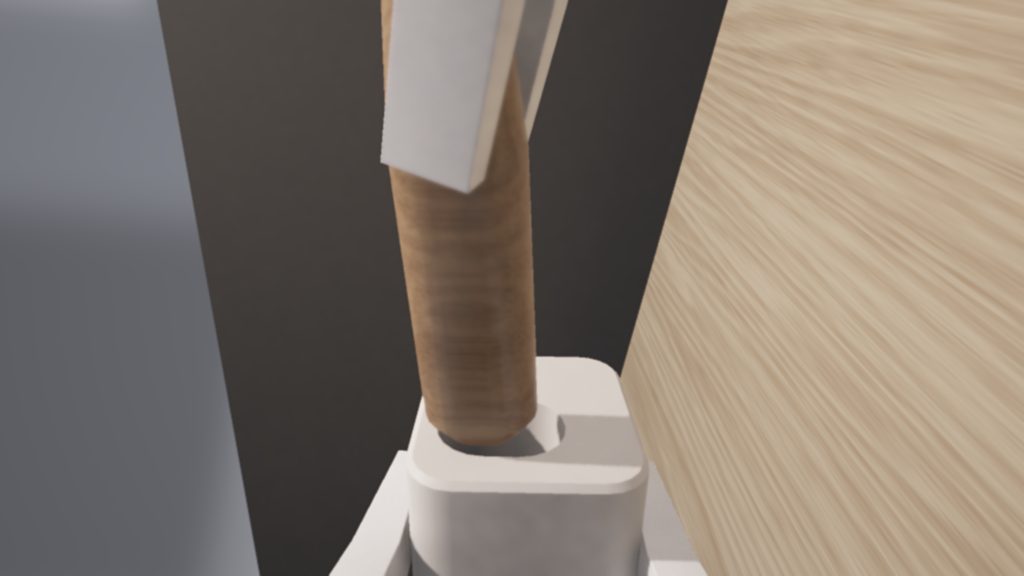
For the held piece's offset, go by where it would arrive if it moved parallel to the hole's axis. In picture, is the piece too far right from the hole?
No
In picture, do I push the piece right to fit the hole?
Yes
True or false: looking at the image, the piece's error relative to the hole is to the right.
False
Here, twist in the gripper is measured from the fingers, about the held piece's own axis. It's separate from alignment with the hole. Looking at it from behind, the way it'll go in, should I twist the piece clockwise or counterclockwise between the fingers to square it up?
clockwise
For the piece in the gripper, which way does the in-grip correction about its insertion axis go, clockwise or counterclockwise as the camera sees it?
clockwise
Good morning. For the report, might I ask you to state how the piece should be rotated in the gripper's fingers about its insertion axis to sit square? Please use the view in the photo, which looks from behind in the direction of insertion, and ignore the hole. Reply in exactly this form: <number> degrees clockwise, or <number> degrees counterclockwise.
12 degrees clockwise
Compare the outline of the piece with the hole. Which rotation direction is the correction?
Counterclockwise
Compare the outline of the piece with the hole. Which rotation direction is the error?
Clockwise
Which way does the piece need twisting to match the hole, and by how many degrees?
Counterclockwise, 5°
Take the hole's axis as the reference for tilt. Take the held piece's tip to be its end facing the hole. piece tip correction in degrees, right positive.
-4
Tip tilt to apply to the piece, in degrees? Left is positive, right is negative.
+4°
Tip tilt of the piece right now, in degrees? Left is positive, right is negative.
-4°
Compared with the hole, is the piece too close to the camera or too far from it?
Too close
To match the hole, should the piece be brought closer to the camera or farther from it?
Farther
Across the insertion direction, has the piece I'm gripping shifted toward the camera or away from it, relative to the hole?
It has shifted toward the camera.
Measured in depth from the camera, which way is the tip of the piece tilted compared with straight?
Away from the camera
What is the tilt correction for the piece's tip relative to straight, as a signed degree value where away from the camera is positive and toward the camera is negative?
-6°
